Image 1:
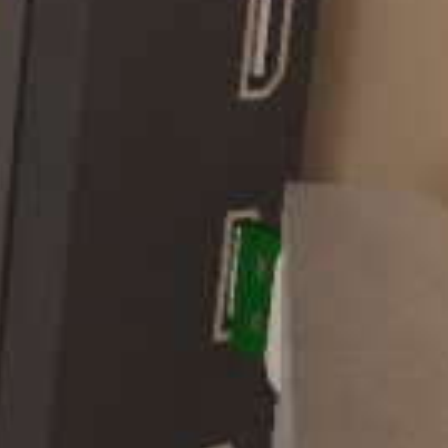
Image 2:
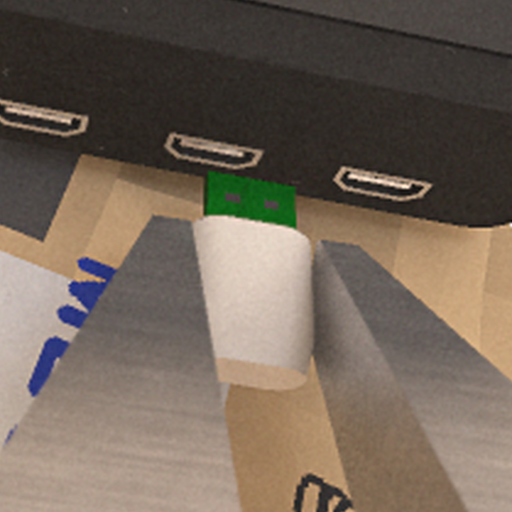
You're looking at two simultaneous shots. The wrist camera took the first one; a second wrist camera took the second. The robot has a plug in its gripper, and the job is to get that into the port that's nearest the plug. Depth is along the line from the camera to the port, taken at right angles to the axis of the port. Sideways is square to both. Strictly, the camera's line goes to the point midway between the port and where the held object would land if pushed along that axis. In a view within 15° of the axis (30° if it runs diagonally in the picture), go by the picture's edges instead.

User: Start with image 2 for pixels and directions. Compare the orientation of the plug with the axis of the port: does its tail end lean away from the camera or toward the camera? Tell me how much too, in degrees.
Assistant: 0.2° away
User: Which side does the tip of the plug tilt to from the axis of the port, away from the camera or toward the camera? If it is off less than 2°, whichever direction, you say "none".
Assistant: none
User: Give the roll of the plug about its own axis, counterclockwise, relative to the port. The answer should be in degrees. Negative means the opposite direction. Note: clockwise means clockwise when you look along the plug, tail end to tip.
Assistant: 0.0
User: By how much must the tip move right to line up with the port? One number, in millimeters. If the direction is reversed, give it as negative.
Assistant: -6
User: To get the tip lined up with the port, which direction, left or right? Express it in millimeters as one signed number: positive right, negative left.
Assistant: -6
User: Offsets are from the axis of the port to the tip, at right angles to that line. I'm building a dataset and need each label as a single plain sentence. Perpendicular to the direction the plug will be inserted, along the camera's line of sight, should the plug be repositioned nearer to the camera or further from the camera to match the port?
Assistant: It should be repositioned further from the camera.
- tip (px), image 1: x=248, y=279
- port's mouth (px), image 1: x=241, y=273
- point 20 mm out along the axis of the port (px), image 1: x=356, y=334
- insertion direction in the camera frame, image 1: [-0.60, -0.15, 0.79]
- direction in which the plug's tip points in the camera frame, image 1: [-0.60, -0.14, 0.79]
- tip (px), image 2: x=247, y=184
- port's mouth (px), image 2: x=211, y=152
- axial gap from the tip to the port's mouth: 10 mm
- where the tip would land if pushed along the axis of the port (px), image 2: x=248, y=132
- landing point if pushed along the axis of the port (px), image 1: x=194, y=250
